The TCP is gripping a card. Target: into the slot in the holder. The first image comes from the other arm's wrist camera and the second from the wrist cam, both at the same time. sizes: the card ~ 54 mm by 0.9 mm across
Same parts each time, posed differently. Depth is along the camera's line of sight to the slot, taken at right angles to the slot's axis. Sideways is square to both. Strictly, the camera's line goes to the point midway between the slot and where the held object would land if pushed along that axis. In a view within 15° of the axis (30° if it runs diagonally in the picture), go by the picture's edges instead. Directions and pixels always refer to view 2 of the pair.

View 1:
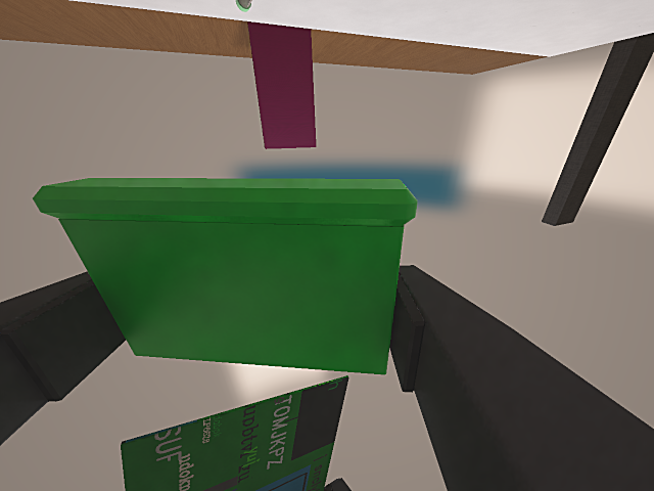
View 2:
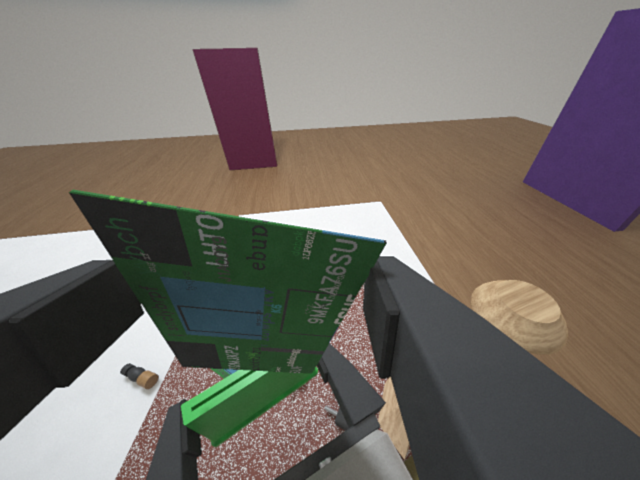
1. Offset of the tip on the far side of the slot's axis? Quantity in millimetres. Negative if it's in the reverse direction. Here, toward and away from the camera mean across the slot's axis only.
-5
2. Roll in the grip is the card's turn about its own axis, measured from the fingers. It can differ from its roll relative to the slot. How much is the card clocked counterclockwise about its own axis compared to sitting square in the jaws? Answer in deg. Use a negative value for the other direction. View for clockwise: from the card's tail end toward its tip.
-0.5
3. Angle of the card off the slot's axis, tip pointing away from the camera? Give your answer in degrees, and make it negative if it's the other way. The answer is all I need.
+12.6
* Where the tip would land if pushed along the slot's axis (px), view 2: [257, 380]
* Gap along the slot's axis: 13 mm

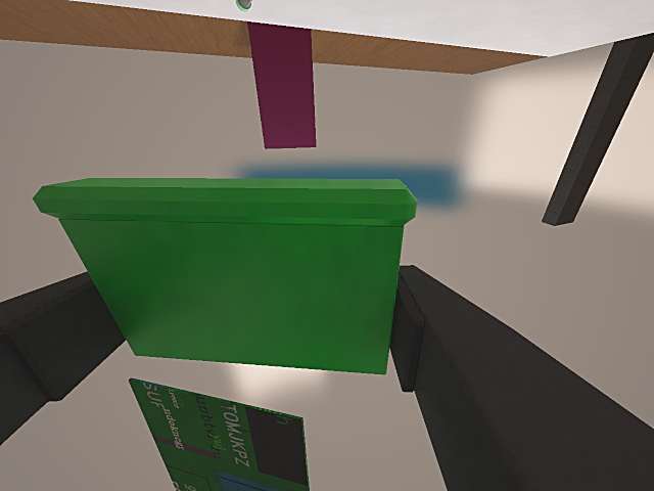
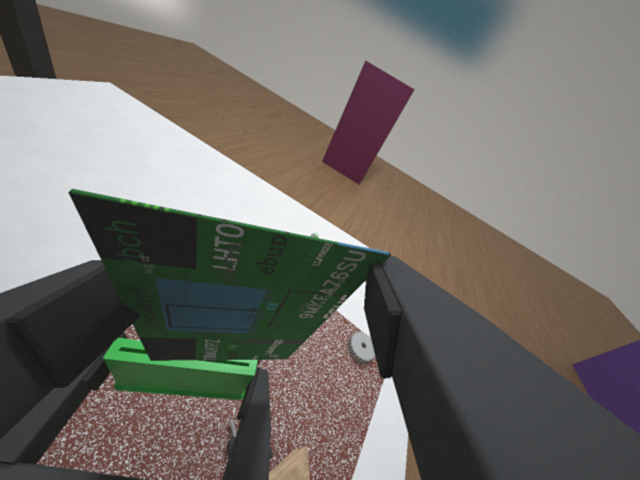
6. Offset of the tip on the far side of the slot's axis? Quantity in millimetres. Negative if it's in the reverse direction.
-6
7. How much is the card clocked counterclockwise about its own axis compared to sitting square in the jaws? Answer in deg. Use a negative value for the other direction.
+5.0
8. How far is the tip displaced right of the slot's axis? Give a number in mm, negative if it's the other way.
+15
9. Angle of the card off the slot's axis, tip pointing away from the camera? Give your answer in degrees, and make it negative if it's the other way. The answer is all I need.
+5.6
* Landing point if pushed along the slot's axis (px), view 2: [221, 371]
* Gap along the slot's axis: 15 mm

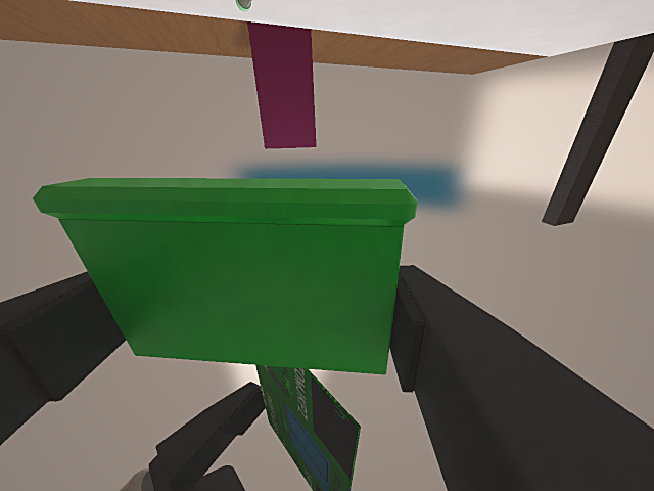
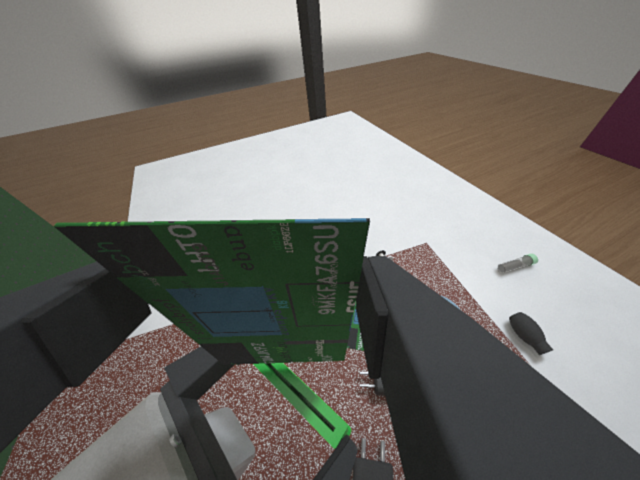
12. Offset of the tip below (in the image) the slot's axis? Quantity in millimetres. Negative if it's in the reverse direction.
-7
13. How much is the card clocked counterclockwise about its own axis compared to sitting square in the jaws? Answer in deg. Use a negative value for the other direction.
+0.2
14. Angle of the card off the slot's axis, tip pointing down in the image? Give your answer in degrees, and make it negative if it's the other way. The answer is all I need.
+0.9
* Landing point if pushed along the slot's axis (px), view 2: [286, 364]
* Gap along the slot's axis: 5 mm

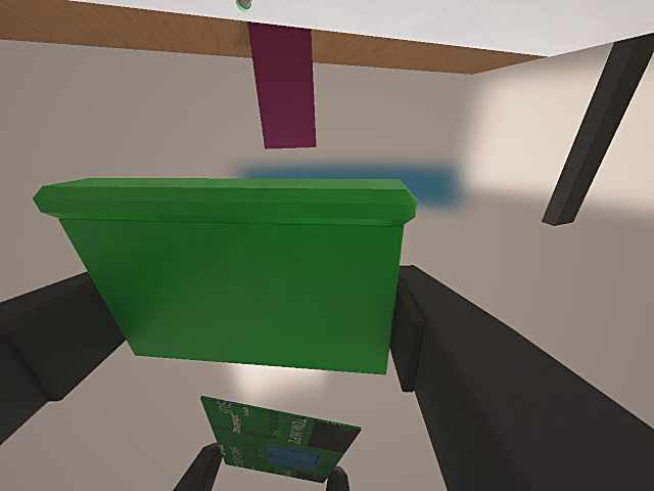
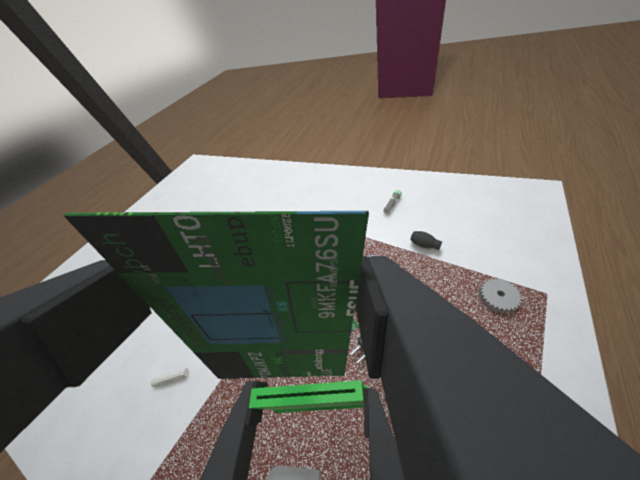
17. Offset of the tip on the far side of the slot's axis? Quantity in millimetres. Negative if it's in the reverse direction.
+1
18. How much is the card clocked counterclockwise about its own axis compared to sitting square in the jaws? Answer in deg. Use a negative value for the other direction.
0.0
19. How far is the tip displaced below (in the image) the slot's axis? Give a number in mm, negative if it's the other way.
-4
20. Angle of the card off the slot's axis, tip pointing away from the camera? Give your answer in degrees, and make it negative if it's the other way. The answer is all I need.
+8.4
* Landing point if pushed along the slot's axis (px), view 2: [304, 385]
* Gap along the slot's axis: 34 mm

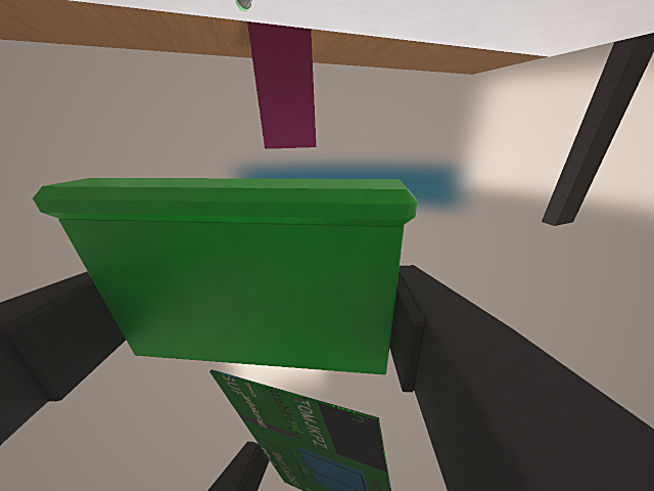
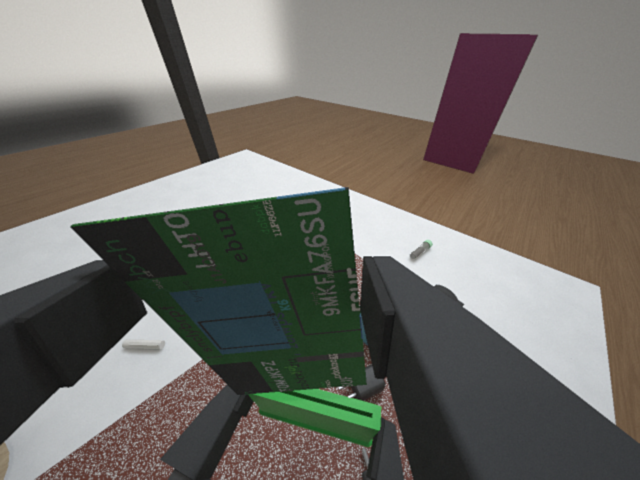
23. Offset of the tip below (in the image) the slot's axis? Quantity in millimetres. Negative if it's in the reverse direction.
0
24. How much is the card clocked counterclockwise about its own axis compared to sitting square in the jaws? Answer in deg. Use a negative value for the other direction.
-0.3
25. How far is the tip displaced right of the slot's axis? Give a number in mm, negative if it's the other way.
-4
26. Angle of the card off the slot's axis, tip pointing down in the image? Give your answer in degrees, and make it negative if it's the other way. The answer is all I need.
+4.7
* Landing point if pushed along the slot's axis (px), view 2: [303, 398]
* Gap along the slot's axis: 15 mm
